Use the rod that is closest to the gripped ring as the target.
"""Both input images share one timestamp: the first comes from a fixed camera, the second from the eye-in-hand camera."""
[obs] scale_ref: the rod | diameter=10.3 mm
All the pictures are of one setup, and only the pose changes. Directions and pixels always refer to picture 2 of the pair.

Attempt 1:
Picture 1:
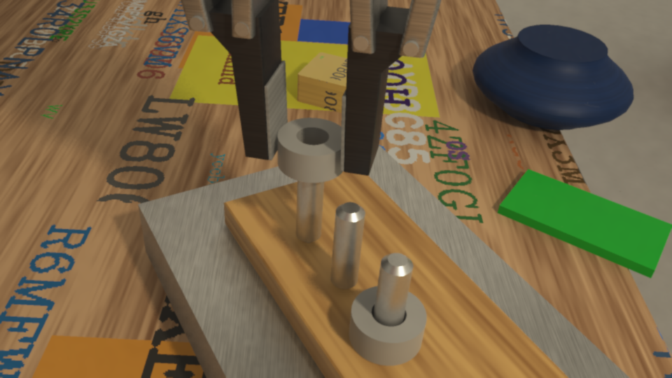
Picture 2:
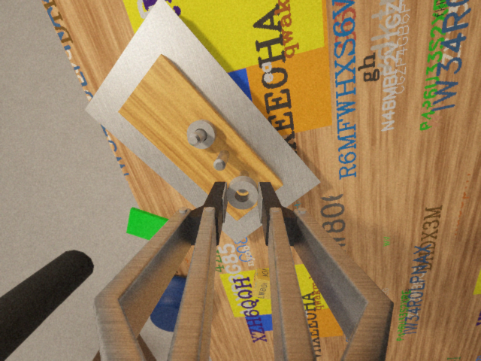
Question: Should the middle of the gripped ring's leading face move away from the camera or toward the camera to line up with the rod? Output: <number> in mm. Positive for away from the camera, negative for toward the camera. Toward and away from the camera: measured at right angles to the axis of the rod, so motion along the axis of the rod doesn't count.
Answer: 0.0
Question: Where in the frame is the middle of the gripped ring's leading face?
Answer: (242,189)

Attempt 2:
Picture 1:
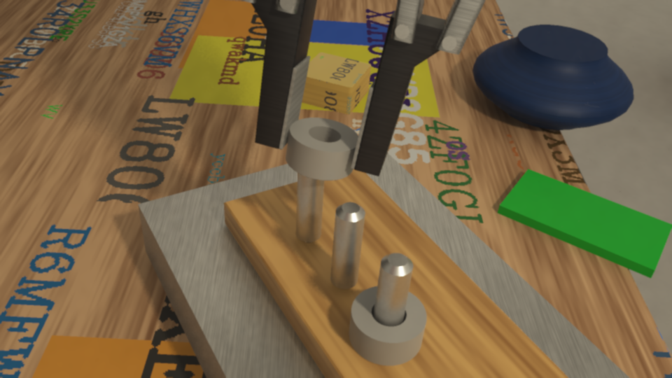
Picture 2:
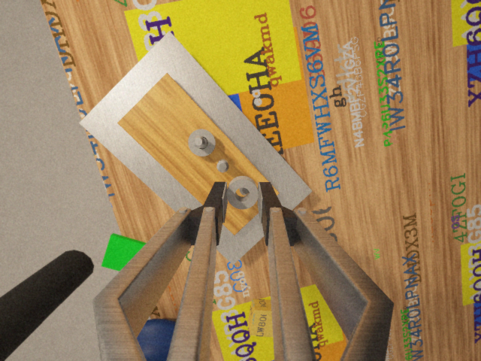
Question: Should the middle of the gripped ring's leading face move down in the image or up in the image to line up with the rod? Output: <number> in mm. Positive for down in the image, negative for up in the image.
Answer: 0.7
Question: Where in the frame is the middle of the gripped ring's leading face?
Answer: (242,190)

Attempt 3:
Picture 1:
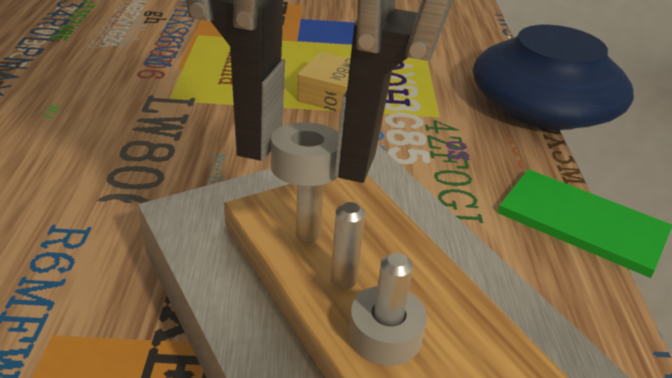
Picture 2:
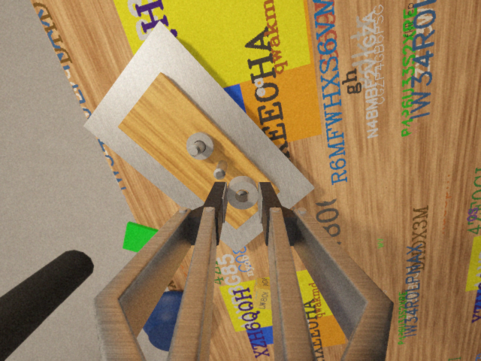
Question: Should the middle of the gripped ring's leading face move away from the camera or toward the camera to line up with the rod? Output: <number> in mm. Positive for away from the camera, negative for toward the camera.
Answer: 8.7
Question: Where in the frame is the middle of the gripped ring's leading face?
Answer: (242,189)
